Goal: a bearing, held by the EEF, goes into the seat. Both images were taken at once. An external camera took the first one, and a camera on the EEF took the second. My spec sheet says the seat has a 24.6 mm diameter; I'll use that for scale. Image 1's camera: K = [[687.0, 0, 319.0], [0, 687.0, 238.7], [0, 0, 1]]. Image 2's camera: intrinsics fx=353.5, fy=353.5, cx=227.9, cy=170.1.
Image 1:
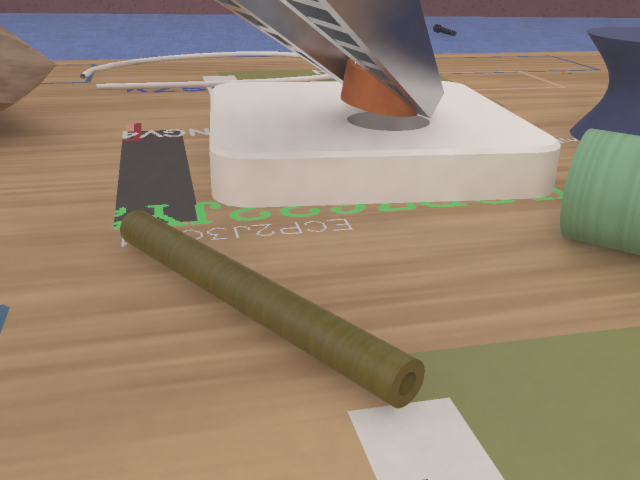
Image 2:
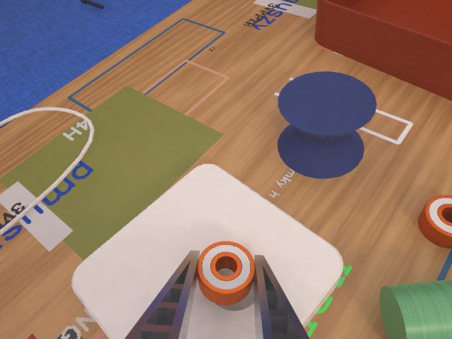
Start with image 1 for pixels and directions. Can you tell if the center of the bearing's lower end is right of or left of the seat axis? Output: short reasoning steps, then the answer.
Leading end at (379, 104), seat at (388, 120)
Gap along the axis ≈ 4.2 mm
Pushed straight in, it lands at (378, 118)
Its miss has a component of 9.5 px left
Scale that way ≈ 3.35 px/mm
Offset = 9.5 / 3.35 = 2.8 mm
=> left

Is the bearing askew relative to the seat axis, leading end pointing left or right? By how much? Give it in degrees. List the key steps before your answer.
Leading end at (379, 104)
10 mm back along its center line: (386, 71)
If it were straight, that would be at (381, 70)
The difference has a component of 5.4 px right
At about 3.42 px/mm, that's 5.4 / 3.42 = 1.6 mm
Its back end leans asin(1.6 / 10) = 9° that way, so its leading end points left
=> left, 9°

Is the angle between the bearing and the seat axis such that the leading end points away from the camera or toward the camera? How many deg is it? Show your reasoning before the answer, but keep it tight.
If it were straight, the bearing would be seen about 78° from end-on
It's seen about 77° from end-on
Its back end leans 78 - 77 = 1° toward the camera, so its leading end points away from the camera
=> away, 1°
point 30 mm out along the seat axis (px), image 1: (394, 15)
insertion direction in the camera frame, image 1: [-0.02, 0.92, 0.40]
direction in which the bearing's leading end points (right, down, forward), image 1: [-0.17, 0.89, 0.42]
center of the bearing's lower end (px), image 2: (225, 278)
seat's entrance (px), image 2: (234, 282)
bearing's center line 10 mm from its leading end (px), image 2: (226, 267)
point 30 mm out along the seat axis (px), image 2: (227, 252)
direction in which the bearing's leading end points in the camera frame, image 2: [-0.04, 0.67, 0.74]
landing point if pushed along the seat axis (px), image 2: (226, 281)

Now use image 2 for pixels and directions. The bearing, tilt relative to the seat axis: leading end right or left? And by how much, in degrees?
left, 9°

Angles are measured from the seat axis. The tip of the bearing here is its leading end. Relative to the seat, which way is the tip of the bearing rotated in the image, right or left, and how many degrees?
Left, 9 degrees
